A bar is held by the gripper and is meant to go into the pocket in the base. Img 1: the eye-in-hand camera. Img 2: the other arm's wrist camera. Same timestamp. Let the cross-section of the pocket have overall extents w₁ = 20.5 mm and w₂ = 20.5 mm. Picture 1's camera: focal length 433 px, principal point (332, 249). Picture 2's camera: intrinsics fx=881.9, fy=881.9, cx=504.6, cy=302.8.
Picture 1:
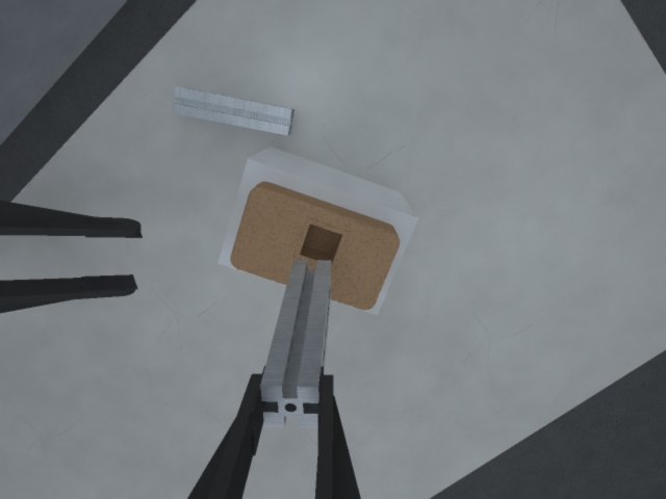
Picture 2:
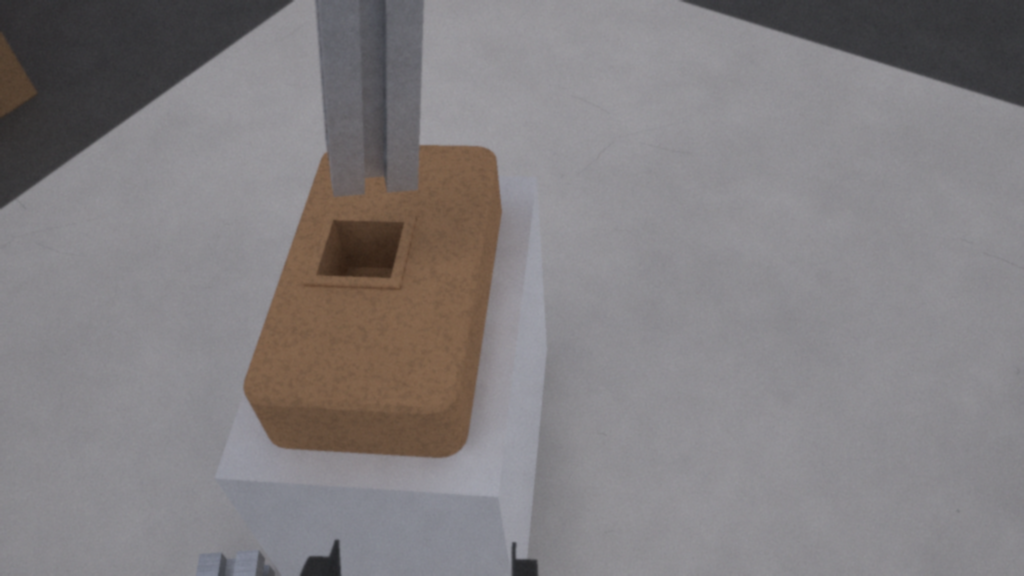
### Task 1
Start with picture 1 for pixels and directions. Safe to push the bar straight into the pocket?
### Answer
Not yet. Swing the bar's rear end 10° to the near side, pivoting on its tip. Twist it 19° clockwise, as seen from its rear end. Shift the bar 2 mm right and 9 mm to the near side. Then guide it straight in.
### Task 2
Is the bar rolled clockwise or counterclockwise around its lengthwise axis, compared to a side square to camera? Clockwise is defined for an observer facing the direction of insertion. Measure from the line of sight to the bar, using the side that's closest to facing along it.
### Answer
Counterclockwise
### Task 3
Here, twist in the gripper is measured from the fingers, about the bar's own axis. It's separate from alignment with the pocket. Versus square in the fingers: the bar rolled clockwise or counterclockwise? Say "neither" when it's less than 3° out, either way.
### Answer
neither
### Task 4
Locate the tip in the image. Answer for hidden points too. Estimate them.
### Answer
(312, 276)
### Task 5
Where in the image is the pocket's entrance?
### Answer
(320, 244)
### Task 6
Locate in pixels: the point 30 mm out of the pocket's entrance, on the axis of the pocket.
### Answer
(318, 261)
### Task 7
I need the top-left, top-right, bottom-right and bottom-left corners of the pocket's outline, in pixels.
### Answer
(310, 223), (342, 234), (331, 265), (299, 254)
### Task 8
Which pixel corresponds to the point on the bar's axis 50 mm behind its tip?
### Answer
(302, 335)
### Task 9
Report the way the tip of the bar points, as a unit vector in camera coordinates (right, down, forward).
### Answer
[0.04, -0.46, 0.89]
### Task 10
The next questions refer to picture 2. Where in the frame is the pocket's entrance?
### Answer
(361, 248)
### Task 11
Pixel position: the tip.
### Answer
(370, 165)
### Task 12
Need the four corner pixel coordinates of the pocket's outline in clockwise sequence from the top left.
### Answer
(333, 220), (404, 222), (390, 278), (315, 275)
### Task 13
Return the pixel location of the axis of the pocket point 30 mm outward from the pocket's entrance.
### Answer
(337, 166)
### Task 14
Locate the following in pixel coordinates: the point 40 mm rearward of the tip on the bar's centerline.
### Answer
(367, 21)
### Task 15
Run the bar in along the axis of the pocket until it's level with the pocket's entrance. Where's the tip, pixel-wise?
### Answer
(392, 250)
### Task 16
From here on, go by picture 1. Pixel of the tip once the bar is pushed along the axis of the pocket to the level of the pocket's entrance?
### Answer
(315, 257)
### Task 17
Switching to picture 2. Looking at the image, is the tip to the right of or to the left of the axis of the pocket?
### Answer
Right
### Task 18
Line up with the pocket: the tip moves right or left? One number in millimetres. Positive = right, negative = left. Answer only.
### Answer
-8
